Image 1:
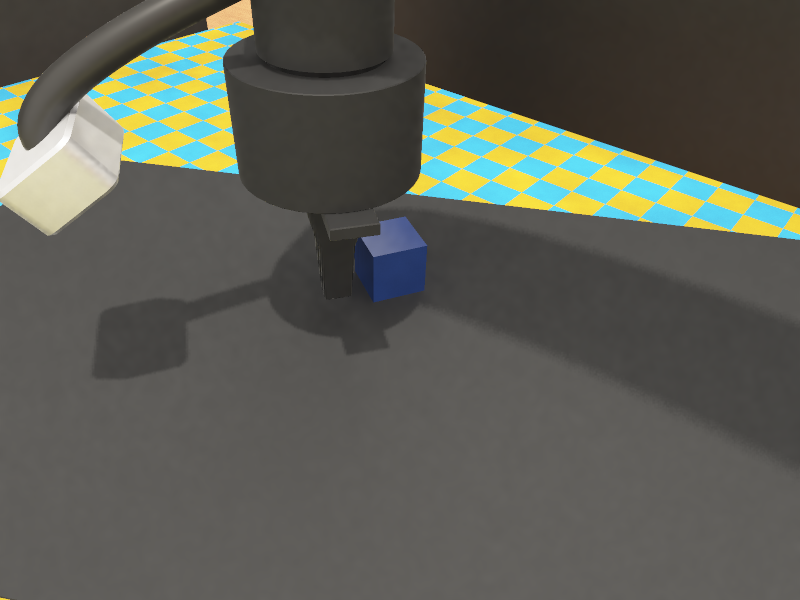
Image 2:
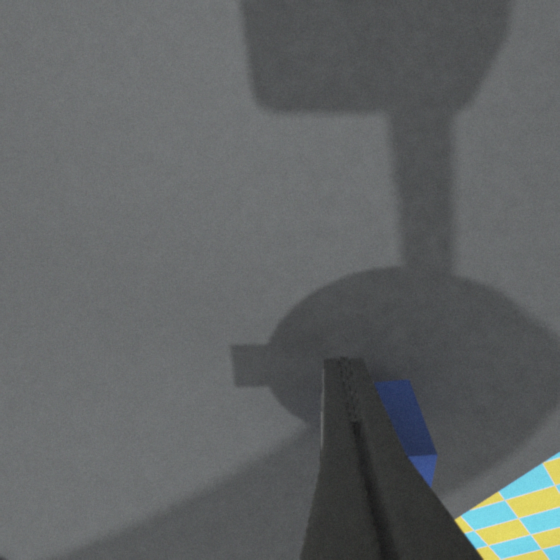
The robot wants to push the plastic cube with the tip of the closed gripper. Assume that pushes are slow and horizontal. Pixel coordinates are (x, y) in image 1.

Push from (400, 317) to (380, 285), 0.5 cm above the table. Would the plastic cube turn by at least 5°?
Yes
